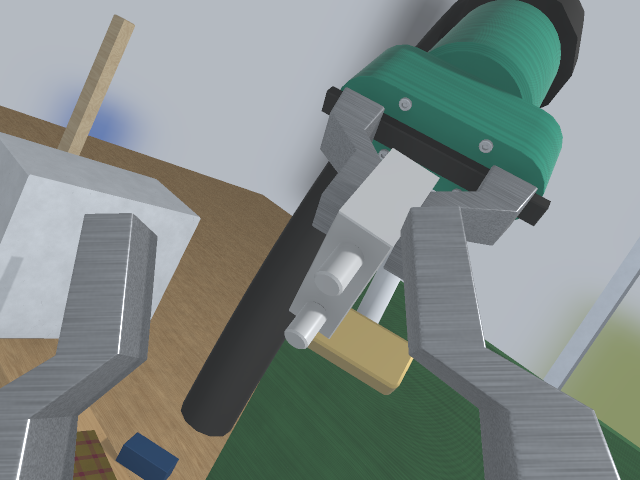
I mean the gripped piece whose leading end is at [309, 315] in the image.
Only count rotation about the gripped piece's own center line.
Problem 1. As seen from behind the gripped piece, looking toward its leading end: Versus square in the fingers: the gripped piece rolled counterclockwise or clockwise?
Counterclockwise

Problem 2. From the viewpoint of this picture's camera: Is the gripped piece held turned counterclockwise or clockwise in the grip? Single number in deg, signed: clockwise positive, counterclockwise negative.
5

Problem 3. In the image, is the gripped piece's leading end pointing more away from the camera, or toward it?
Toward
